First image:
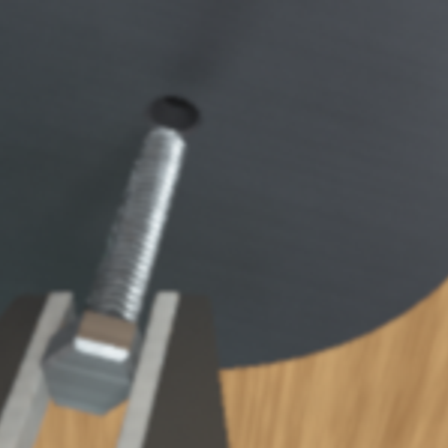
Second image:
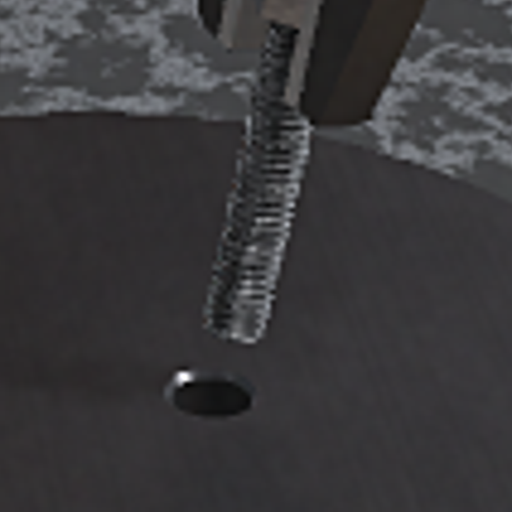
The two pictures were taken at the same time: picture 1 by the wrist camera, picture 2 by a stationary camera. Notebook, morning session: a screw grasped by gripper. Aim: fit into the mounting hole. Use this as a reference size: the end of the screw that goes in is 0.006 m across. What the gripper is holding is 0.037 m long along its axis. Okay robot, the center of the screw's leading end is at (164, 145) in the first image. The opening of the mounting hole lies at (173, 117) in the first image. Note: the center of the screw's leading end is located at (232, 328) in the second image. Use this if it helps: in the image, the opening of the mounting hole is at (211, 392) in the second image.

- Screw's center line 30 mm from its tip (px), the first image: (106, 327)
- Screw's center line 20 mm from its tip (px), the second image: (277, 137)
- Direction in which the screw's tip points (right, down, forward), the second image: [-0.13, 0.86, 0.49]
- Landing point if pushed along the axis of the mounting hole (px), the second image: (229, 391)
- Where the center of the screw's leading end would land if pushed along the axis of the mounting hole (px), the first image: (175, 109)

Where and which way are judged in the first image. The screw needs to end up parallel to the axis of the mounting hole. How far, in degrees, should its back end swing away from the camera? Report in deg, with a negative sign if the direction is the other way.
9

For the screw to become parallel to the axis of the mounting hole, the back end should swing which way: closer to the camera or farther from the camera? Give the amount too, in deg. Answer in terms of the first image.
Farther, 9°

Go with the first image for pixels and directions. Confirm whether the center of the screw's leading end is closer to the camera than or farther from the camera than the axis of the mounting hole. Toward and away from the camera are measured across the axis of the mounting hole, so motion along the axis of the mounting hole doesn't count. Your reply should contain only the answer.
Closer

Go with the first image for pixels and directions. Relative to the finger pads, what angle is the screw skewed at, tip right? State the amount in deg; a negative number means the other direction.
0
